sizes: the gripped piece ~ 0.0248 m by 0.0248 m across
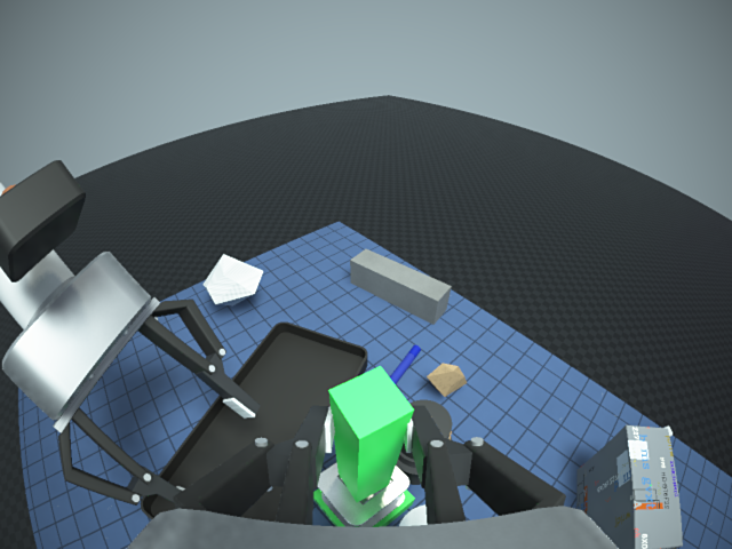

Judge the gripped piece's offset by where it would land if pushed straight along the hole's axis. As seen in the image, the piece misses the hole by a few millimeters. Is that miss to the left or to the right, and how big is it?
To the left, 1.5 mm
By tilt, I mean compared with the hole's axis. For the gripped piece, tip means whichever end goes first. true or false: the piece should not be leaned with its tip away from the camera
true
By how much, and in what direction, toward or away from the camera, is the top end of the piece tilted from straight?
3° toward the camera
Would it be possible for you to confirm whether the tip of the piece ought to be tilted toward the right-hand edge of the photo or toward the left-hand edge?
It ought to be tilted toward the right-hand edge.
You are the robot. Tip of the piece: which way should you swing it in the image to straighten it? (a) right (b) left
a
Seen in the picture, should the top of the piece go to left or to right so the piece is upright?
left
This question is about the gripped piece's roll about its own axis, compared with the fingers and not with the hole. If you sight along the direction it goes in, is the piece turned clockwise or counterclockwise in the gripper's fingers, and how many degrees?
Counterclockwise, 31 degrees
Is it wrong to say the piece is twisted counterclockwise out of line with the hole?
Yes
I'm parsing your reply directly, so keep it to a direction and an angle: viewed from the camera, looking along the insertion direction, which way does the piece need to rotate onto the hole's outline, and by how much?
counterclockwise 9°
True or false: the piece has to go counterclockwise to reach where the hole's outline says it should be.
True.
